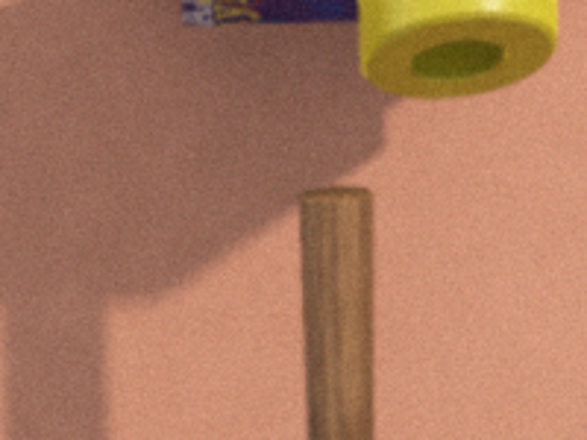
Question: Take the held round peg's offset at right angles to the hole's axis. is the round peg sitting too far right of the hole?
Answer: no
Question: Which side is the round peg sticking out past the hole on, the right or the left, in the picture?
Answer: left
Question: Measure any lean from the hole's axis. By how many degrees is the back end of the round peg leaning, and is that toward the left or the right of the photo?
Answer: 2°, toward the left.
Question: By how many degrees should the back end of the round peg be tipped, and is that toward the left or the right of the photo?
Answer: 2°, toward the right.
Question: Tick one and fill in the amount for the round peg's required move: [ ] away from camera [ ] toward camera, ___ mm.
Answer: Toward camera, 12 mm
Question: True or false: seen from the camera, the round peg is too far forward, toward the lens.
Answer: False
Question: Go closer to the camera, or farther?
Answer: Closer.
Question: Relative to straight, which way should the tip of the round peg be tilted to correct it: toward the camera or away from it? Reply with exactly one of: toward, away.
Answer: away
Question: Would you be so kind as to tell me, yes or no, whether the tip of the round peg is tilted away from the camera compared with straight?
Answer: No
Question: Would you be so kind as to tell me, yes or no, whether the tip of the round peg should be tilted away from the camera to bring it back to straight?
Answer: Yes
